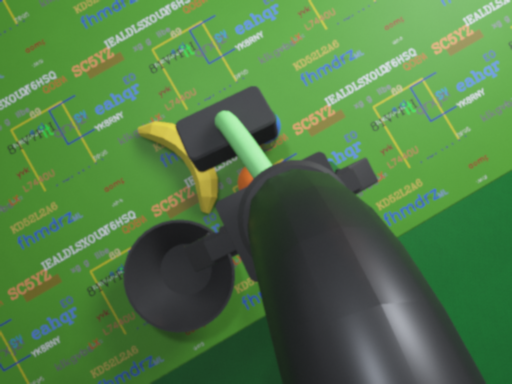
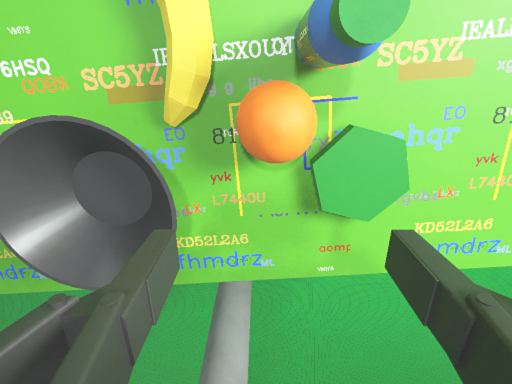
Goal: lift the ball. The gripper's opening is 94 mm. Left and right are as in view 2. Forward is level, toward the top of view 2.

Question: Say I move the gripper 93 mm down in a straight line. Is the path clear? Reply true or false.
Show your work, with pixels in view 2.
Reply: Path of the gripper's tip: (282, 248) to (273, 180)
Height above the table: 126 mm to 34 mm
Nothing is in the way.
Answer: true
